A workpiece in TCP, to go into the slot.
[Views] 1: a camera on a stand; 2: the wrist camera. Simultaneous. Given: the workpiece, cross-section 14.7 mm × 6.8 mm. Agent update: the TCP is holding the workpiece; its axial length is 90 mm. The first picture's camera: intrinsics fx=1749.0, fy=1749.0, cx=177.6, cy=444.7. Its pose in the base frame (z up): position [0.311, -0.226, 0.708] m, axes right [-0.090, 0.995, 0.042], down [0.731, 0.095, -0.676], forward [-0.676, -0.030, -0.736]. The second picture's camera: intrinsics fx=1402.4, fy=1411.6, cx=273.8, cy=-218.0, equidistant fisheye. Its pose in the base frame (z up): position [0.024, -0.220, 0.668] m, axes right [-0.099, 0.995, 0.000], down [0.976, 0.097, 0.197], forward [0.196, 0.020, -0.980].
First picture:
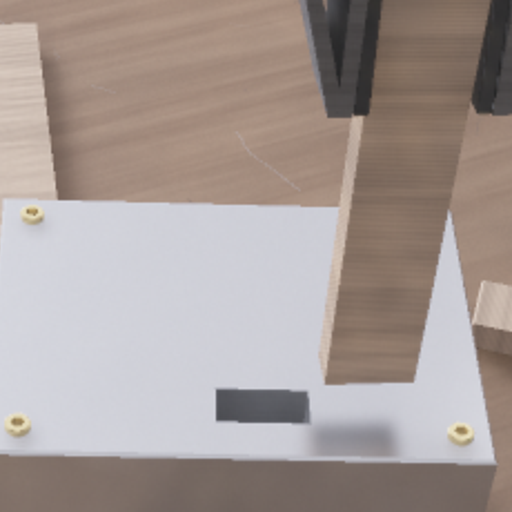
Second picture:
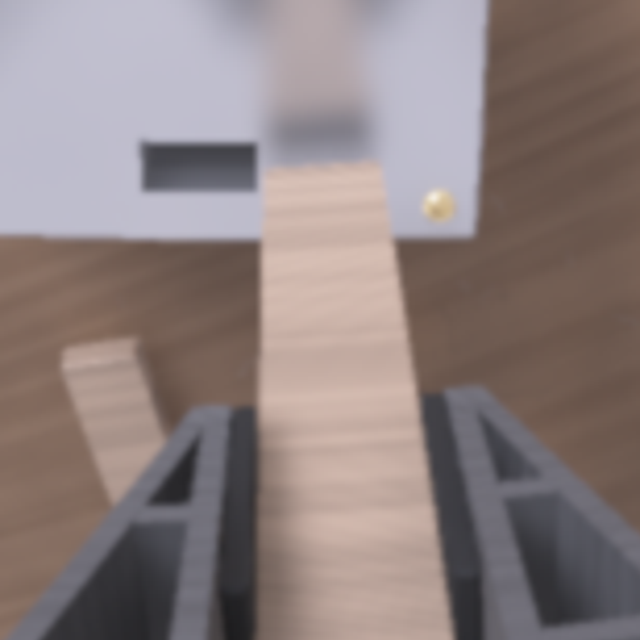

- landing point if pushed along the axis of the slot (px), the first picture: (360, 403)
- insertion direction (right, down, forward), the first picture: [-0.04, 0.68, 0.74]
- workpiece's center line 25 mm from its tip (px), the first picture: (385, 254)
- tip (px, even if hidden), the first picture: (365, 370)
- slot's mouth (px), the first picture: (262, 406)
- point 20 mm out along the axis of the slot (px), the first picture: (272, 317)
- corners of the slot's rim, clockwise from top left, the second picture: (139, 141), (257, 141), (257, 193), (141, 192)
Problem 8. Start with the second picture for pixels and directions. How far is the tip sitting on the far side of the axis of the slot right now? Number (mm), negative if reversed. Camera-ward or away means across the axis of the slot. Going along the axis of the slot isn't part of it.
-1
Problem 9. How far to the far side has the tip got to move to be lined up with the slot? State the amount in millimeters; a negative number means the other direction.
+1
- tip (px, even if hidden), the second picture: (323, 187)
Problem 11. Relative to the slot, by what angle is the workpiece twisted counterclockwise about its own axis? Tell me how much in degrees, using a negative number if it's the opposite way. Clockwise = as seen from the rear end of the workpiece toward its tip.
+4.2
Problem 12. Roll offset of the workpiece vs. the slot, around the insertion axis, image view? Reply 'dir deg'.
ccw 4.2
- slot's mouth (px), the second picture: (198, 167)
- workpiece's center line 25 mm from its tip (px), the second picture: (330, 291)
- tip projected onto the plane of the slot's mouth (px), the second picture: (321, 160)
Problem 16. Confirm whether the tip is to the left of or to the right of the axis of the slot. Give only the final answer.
right
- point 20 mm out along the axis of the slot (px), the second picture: (190, 242)
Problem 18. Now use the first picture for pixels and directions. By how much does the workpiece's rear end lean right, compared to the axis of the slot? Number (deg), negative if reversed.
0.0
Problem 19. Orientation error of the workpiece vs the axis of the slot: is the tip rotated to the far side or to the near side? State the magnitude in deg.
0.0°
